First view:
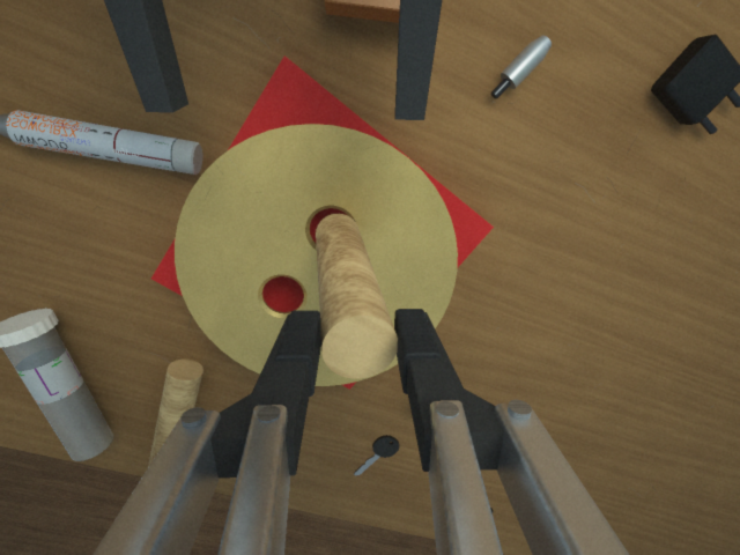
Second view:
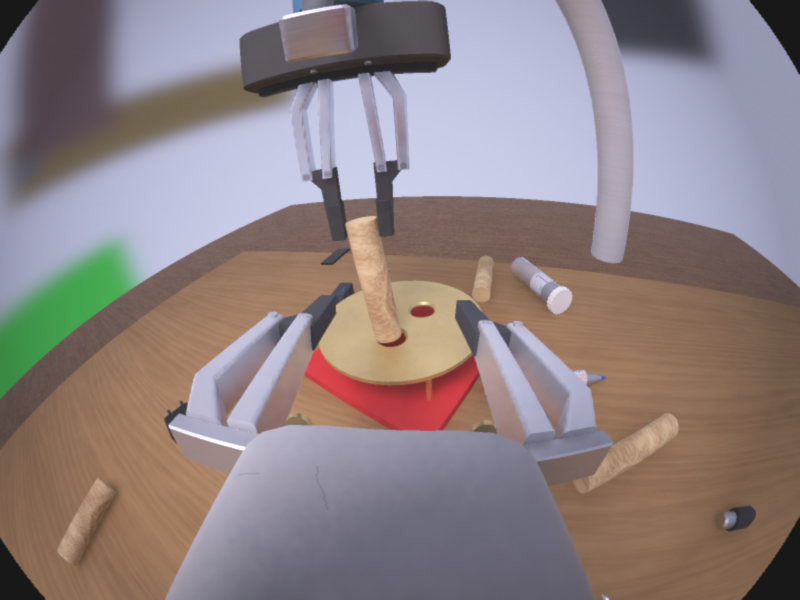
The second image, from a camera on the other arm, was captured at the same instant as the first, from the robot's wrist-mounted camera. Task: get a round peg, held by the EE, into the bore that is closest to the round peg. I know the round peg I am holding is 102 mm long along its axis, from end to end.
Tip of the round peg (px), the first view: (337, 234)
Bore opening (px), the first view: (331, 231)
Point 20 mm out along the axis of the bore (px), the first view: (330, 242)
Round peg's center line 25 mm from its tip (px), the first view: (341, 252)
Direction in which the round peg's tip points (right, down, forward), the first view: [-0.14, -0.44, 0.89]
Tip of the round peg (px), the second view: (388, 334)
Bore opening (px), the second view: (392, 336)
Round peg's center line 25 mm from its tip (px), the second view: (382, 310)
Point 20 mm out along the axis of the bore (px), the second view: (389, 318)
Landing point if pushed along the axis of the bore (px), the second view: (388, 335)
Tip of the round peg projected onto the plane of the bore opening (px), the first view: (337, 234)
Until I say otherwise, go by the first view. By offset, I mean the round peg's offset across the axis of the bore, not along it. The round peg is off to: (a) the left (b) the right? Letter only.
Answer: b
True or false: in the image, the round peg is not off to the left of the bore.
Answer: True
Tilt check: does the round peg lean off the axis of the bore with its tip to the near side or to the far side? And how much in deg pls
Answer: 2.7° to the near side
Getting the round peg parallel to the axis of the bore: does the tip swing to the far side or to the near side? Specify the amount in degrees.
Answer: 2.7° to the far side
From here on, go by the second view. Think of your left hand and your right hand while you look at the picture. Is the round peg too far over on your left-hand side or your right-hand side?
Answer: It's too far over on the left-hand side.
